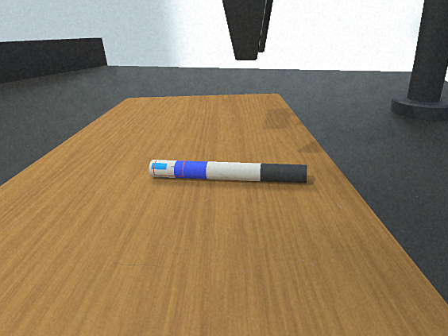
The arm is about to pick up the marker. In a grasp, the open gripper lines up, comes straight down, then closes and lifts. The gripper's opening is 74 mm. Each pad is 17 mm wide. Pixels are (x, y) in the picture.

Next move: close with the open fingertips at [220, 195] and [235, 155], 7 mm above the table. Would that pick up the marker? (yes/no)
yes
